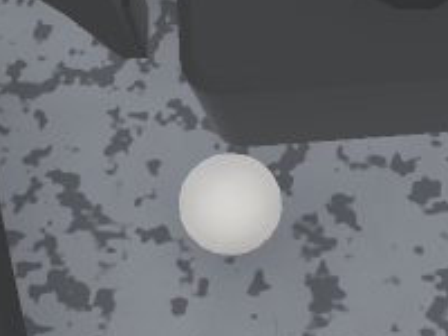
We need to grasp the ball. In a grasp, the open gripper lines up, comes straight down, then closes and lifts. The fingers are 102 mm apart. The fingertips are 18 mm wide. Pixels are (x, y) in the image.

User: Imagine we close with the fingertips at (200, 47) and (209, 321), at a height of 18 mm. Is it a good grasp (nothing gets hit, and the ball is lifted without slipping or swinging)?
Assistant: Yes
